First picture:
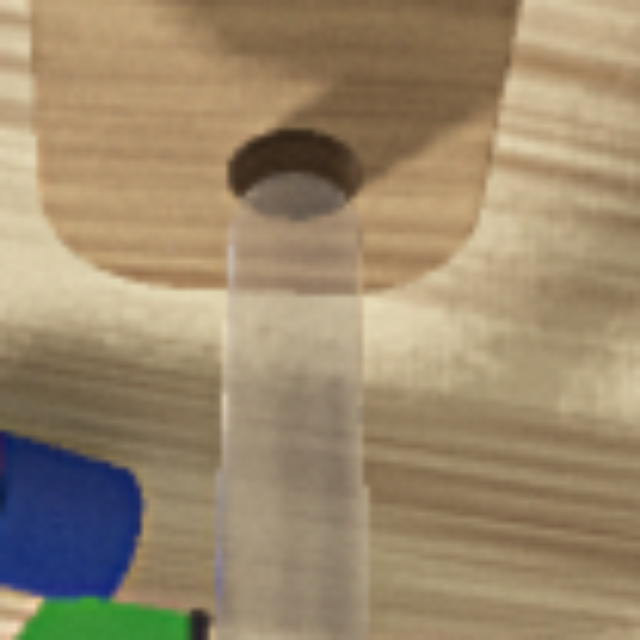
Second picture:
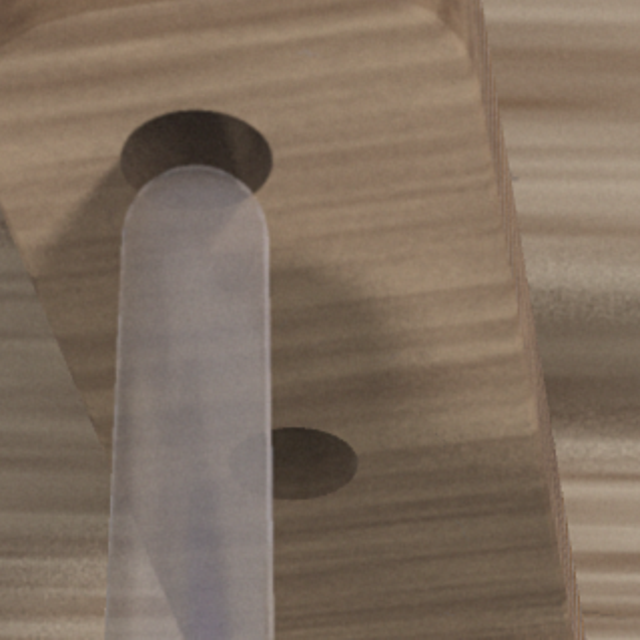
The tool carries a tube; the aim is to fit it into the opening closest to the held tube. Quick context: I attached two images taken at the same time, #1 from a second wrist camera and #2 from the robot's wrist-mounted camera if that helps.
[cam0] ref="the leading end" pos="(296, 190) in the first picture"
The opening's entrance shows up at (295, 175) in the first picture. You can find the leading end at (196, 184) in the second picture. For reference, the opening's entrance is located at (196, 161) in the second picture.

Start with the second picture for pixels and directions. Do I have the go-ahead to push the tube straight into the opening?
Yes. It's lined up and straight, so slide it straight in.
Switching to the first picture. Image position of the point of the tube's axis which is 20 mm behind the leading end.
(292, 458)
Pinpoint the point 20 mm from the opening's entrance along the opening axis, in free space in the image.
(292, 439)
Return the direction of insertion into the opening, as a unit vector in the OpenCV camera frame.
[0.01, -0.73, 0.68]
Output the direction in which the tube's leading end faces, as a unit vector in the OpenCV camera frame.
[0.01, -0.73, 0.68]
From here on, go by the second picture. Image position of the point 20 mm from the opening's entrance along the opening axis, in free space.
(191, 458)
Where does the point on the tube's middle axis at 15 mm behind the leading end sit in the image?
(192, 404)
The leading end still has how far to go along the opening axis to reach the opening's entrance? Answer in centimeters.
0.1 cm
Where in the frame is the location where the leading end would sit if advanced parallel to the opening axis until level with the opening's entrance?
(196, 164)
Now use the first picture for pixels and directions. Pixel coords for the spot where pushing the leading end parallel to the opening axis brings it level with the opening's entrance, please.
(296, 173)
